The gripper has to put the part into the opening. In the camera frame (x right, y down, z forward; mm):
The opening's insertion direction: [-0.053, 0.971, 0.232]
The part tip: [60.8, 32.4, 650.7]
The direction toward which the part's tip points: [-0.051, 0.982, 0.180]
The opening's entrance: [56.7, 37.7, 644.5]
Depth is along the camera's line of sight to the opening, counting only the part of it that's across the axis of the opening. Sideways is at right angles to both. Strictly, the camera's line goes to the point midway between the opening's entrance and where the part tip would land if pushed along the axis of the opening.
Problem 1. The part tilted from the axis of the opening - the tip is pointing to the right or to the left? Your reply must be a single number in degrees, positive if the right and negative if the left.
0.4
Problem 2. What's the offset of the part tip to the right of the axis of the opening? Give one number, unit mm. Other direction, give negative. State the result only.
3
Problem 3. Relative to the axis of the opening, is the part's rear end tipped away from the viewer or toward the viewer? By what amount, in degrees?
3.1 deg away
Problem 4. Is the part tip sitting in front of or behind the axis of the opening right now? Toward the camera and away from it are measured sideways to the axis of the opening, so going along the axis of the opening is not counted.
behind
